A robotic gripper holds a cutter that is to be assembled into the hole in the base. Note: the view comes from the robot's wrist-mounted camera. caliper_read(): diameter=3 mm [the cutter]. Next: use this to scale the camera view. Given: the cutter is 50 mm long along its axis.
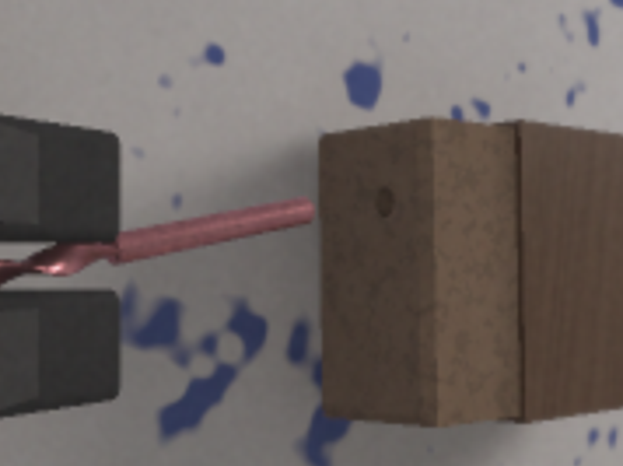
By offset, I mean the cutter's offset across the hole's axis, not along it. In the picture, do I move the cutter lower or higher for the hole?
Move it higher in the picture.

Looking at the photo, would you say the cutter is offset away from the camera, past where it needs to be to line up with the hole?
No

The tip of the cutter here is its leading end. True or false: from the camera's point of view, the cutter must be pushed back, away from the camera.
True

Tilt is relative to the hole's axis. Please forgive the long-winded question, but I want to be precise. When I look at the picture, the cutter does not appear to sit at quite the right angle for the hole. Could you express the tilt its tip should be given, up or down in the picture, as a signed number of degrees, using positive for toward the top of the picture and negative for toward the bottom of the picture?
-12°

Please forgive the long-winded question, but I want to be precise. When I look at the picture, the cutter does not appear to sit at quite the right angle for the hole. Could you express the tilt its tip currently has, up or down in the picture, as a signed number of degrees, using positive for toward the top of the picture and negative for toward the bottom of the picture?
+12°

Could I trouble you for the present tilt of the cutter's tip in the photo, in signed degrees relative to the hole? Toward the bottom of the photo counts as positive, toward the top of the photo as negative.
-12°
